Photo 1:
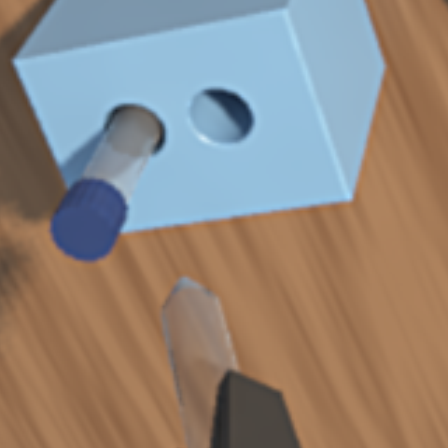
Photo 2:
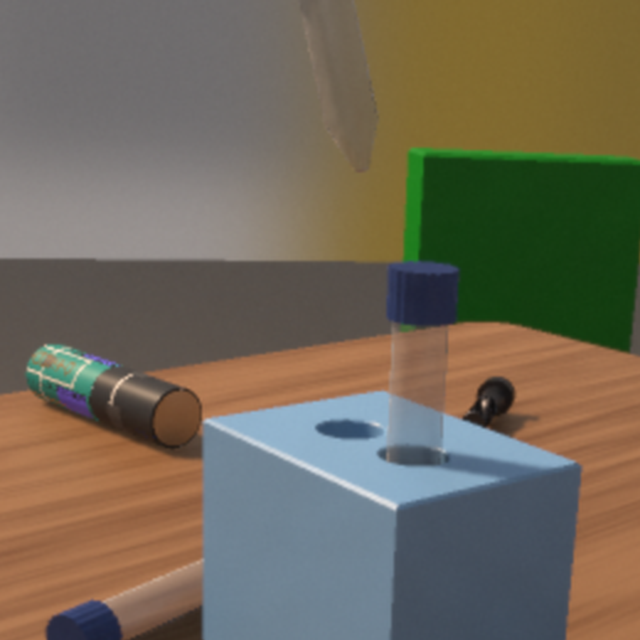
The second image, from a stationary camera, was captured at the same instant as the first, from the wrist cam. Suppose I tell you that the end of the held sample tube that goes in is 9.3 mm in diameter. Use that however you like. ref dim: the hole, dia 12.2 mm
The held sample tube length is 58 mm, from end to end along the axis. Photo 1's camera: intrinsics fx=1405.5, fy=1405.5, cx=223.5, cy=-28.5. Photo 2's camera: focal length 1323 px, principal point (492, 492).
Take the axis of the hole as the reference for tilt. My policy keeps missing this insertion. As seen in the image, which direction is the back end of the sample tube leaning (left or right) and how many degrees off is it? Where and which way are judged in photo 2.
Left, 14 degrees
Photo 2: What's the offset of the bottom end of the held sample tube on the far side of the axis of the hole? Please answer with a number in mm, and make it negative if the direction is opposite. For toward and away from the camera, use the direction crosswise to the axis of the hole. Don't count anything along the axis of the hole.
4.9
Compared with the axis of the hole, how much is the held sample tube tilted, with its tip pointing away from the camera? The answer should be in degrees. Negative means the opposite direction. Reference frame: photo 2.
-19
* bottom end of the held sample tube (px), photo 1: (184, 283)
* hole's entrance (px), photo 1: (220, 117)
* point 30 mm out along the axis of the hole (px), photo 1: (180, 212)
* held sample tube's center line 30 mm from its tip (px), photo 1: (212, 400)
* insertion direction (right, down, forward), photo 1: [0.22, -0.44, 0.87]
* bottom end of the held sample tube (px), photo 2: (362, 170)
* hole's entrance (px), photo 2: (351, 429)
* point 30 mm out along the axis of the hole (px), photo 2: (356, 263)
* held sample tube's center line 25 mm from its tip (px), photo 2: (332, 27)
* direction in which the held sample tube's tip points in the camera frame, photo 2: [0.20, 0.98, 0.04]
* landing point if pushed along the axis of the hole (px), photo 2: (353, 421)
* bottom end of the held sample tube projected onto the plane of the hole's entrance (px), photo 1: (244, 129)
